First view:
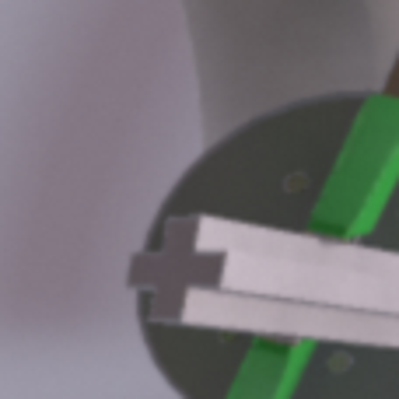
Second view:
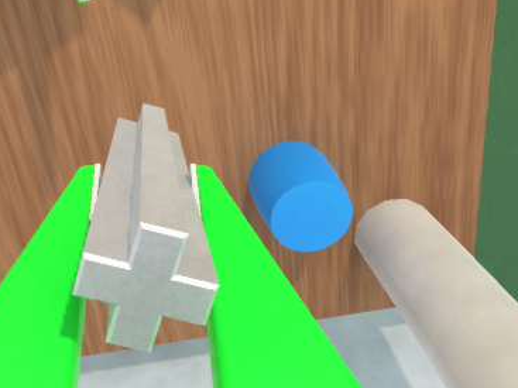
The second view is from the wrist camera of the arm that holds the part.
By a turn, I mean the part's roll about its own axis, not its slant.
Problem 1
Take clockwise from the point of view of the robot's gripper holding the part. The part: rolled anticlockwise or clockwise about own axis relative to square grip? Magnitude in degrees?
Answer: 15° clockwise
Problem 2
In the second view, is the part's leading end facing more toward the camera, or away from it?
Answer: Away
